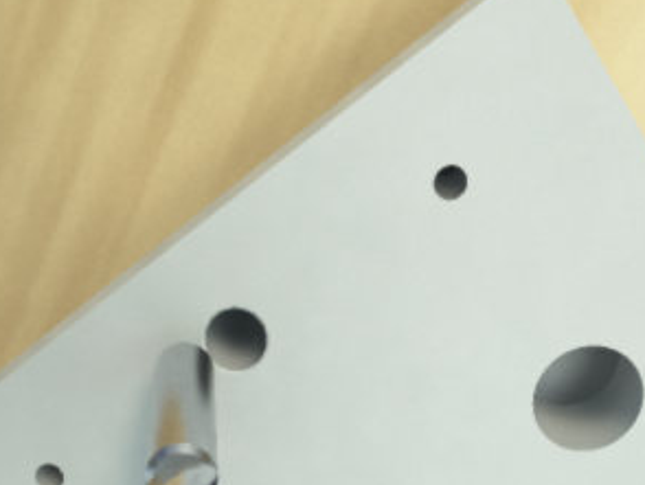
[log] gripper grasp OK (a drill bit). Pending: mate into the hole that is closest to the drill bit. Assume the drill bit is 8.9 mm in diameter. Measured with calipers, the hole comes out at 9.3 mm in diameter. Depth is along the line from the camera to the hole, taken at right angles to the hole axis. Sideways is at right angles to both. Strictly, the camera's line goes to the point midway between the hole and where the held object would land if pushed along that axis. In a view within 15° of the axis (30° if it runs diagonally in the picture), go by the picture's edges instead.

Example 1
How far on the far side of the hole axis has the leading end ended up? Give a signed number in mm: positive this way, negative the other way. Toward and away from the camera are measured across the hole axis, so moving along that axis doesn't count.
6

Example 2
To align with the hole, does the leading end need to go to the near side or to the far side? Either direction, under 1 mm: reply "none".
near side

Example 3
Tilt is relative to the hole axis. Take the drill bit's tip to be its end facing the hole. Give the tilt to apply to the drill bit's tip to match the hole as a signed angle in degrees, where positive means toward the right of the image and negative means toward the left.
+8°
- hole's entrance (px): (235, 340)
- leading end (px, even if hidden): (184, 370)
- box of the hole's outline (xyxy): [204, 309, 266, 371]
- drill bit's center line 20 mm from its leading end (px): (183, 415)
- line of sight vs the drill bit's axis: 17°
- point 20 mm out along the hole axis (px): (220, 377)
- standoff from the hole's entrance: 4 mm
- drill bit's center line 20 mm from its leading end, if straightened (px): (164, 410)
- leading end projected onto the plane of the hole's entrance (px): (188, 363)
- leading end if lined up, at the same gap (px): (232, 347)
